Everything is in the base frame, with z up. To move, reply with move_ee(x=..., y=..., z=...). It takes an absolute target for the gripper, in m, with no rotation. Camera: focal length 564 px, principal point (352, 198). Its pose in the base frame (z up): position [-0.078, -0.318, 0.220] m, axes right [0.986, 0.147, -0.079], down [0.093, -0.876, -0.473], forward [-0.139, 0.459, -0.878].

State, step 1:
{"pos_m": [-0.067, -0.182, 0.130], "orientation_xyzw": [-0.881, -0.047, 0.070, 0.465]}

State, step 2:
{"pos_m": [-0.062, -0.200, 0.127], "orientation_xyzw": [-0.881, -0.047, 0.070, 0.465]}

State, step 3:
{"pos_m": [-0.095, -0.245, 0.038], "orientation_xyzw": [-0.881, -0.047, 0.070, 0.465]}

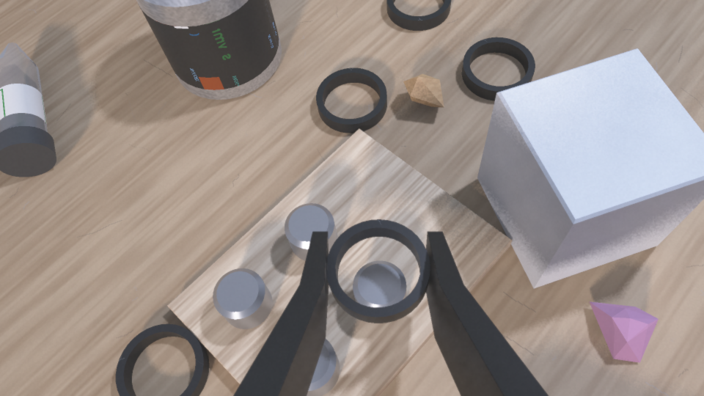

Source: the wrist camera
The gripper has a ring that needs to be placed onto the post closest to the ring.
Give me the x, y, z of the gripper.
[-0.095, -0.245, 0.038]
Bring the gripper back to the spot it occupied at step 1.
move_ee(x=-0.067, y=-0.182, z=0.130)
